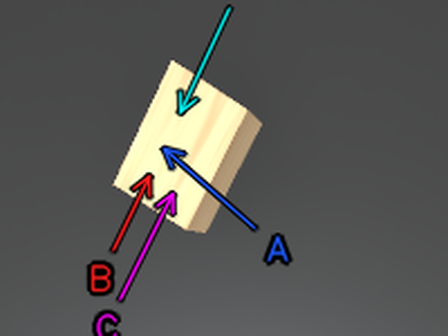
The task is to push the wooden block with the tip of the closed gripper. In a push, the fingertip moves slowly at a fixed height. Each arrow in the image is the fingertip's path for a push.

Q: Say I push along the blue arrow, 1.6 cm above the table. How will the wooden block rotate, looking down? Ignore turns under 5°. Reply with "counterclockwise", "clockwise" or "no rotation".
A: clockwise
